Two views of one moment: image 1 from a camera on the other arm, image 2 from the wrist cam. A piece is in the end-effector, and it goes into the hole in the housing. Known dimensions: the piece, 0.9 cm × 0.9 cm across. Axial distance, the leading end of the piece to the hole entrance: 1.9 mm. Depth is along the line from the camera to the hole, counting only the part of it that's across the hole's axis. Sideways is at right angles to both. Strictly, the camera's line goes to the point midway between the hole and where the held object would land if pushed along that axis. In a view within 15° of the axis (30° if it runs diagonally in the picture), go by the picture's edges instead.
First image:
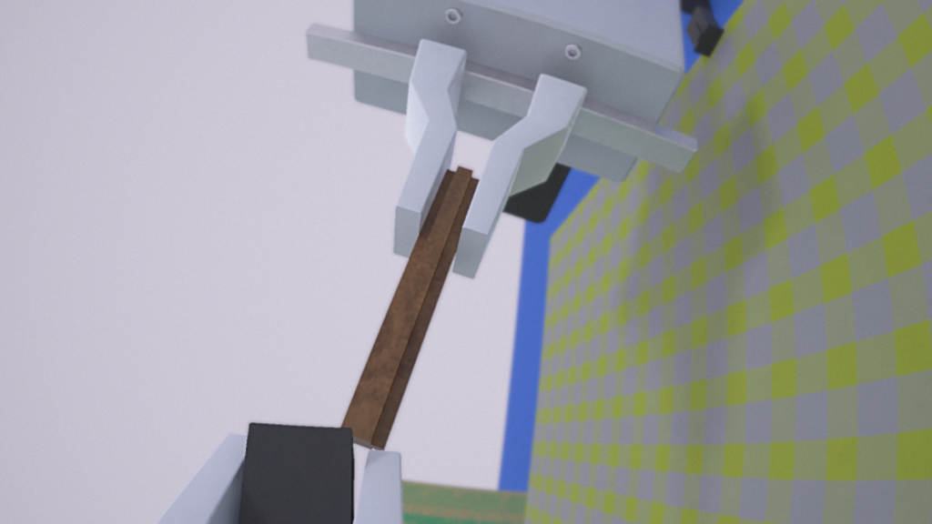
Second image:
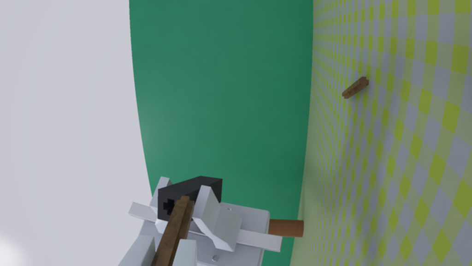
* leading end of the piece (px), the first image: (361, 442)
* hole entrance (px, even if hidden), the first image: (305, 442)
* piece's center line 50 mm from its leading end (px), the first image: (441, 235)
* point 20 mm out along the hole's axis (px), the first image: (313, 347)
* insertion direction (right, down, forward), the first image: [0.08, 0.77, -0.63]
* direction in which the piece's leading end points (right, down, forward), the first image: [-0.28, 0.81, -0.52]
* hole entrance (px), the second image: (170, 207)
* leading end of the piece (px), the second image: (185, 203)
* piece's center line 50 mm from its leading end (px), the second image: (166, 263)
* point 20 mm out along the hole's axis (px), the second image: (149, 216)
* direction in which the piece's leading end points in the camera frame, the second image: [-0.04, -0.18, 0.98]
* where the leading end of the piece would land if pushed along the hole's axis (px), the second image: (187, 203)
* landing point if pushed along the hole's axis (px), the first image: (361, 452)
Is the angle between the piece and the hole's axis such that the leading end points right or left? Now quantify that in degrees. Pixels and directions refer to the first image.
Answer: left, 18.5°
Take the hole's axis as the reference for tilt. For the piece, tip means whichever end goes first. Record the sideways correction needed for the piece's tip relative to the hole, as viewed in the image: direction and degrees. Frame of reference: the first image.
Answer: Right, 18.5°
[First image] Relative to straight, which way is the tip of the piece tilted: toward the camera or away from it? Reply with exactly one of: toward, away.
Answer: away
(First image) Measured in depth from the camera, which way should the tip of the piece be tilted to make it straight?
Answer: Toward the camera
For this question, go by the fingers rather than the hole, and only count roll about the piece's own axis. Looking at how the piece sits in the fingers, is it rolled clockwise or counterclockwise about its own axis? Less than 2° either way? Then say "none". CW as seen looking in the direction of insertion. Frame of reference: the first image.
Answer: none
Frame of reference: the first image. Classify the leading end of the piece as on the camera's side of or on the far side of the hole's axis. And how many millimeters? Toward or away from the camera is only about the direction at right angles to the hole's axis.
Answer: far side, 3.6 mm
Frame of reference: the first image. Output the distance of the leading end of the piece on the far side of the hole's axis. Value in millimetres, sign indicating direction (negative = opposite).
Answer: 3.6
